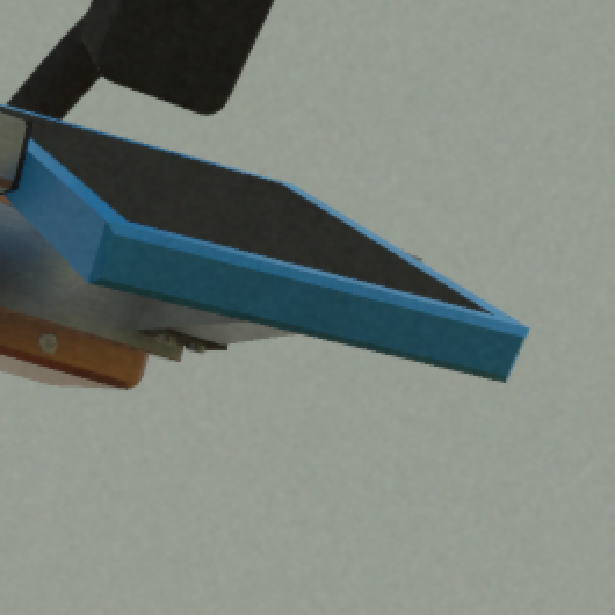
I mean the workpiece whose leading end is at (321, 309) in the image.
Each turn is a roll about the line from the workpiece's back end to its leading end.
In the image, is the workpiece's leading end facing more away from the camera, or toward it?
Toward
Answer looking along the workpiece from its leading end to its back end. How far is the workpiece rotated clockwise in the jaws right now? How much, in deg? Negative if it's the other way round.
-3.5
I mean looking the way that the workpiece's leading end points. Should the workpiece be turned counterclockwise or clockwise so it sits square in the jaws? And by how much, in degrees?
Counterclockwise, 3.5°
